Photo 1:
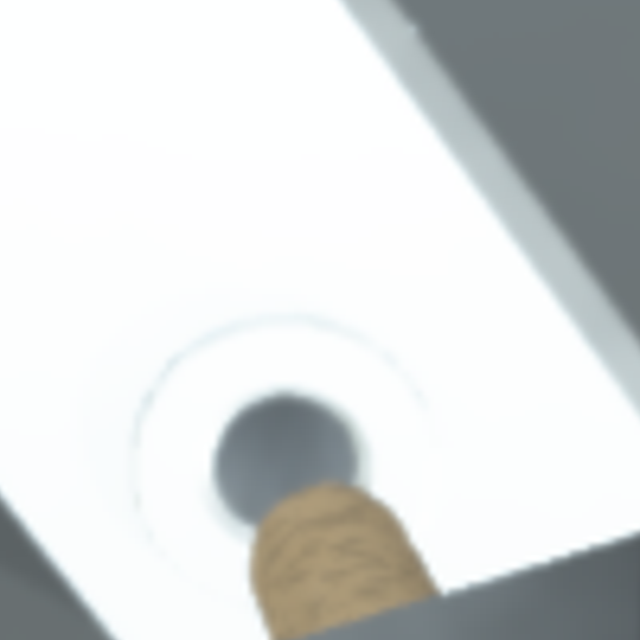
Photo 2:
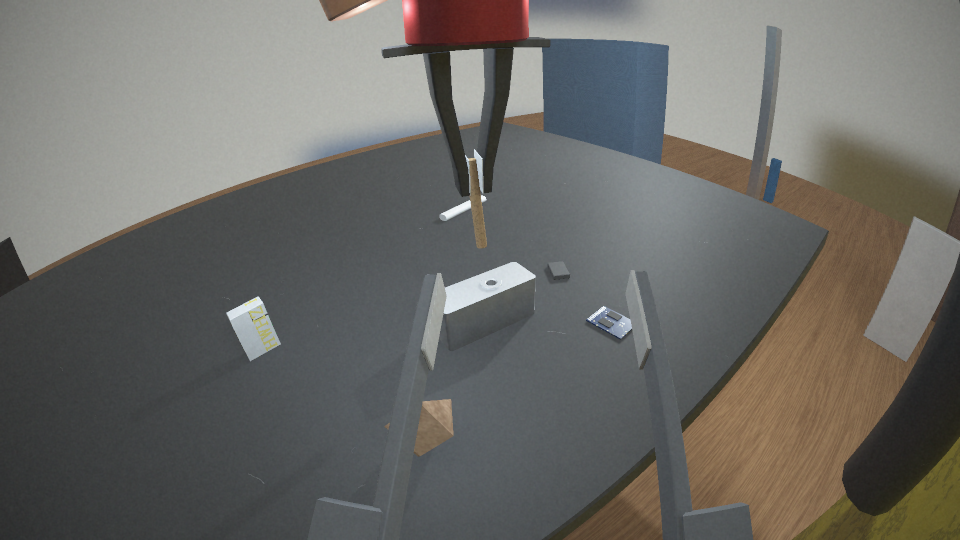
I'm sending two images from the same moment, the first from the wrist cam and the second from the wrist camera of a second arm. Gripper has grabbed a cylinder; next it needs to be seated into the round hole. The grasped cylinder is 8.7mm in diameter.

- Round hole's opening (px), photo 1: x=285, y=469
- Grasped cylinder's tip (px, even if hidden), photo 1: x=330, y=563
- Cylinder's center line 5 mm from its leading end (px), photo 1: x=342, y=589
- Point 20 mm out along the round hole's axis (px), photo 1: x=297, y=584
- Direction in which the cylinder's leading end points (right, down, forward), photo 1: [-0.17, -0.21, 0.96]
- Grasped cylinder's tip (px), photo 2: x=481, y=246
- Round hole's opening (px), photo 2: x=491, y=282
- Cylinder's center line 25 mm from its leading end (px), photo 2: x=478, y=217
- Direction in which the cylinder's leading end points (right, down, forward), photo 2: [0.12, 0.88, 0.46]
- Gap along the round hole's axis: 33.7 mm
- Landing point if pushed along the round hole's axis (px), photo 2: x=484, y=281
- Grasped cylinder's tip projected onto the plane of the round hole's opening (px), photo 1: x=305, y=372

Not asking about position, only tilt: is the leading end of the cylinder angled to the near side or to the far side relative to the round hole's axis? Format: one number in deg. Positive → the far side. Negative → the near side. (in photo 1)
4

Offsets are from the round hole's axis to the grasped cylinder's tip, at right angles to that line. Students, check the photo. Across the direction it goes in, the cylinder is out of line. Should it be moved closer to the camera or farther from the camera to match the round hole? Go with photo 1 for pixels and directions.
Farther

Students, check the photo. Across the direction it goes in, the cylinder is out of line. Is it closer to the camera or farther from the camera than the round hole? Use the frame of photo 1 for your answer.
Closer

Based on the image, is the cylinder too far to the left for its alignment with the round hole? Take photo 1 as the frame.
No

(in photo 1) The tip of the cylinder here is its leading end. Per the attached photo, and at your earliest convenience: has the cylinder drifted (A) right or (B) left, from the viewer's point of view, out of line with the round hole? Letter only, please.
A

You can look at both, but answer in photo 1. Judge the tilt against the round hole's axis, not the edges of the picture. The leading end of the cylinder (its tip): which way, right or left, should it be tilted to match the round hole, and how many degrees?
Right, 5°

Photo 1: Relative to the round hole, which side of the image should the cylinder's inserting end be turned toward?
Right

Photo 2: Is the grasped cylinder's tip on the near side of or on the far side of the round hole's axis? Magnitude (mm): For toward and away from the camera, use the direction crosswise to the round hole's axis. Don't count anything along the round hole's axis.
1.7 mm to the far side

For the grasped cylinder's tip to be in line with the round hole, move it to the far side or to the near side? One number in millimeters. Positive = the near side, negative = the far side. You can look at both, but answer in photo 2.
1.7
